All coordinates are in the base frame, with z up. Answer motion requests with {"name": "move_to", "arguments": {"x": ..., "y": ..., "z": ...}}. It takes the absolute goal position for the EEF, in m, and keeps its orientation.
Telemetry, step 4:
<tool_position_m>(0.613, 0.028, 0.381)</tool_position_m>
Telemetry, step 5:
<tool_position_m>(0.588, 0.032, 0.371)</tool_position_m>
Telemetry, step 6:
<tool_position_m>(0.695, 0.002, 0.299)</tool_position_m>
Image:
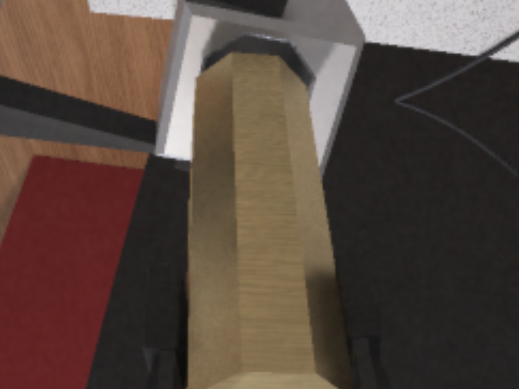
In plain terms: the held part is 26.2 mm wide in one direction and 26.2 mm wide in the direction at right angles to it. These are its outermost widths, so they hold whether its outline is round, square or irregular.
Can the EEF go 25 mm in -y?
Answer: {"name": "move_to", "arguments": {"x": 0.695, "y": -0.023, "z": 0.299}}
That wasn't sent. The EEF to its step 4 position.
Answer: {"name": "move_to", "arguments": {"x": 0.613, "y": 0.028, "z": 0.381}}
